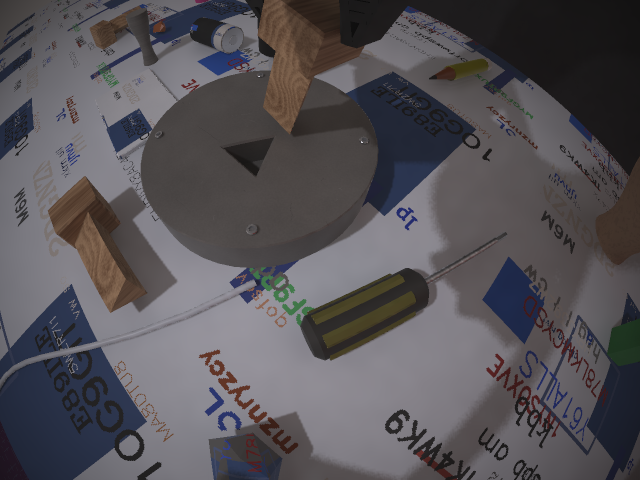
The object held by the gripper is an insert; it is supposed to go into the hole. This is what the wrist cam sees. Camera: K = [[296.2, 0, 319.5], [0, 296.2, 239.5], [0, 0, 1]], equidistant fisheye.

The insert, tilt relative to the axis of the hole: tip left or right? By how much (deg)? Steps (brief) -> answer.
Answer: Tip at (285, 115)
50 mm back along its center line: (310, 41)
If it were straight, that would be at (285, 26)
The difference has a component of 22.5 px right
At about 2.54 px/mm, that's 22.5 / 2.54 = 8.9 mm
Its upper end leans asin(8.9 / 50) = 10° that way, so its tip points left
Final answer: 10° left
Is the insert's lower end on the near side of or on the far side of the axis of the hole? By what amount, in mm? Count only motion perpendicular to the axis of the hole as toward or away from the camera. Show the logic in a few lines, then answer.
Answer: Tip at (285, 115), hole at (250, 151)
Gap along the axis ≈ 6.0 mm
Pushed straight in, it lands at (285, 123)
Its miss has a component of 24.8 px to the far side
Scale that way ≈ 1.36 px/mm
Offset = 24.8 / 1.36 = 18.2 mm
Final answer: 18.2 mm to the far side
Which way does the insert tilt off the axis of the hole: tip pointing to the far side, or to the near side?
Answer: Far side
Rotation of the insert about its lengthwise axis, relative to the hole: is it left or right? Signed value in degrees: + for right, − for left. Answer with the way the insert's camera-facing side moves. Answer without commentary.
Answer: -1
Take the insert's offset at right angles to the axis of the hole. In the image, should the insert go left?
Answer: Yes
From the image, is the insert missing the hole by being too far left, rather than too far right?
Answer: No
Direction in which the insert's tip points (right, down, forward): [-0.29, 0.23, 0.93]
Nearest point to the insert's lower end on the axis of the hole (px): (249, 143)
